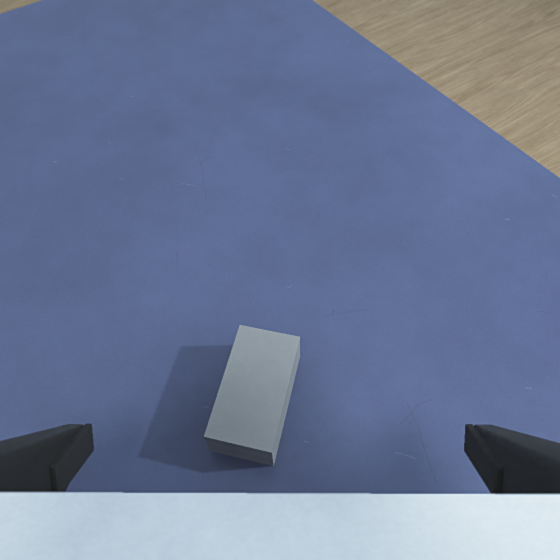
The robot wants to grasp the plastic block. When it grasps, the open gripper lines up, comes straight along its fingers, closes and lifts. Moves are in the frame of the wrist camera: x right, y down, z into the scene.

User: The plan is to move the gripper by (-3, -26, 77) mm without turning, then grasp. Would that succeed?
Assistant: No

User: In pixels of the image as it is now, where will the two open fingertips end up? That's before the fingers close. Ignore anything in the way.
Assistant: (152, 317) and (389, 316)

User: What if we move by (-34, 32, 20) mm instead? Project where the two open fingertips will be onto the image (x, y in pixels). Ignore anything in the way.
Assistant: (6, 520) and (327, 522)

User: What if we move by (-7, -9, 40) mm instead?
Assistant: (114, 374) and (400, 373)

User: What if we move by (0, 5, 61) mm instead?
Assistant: (150, 402) and (407, 402)
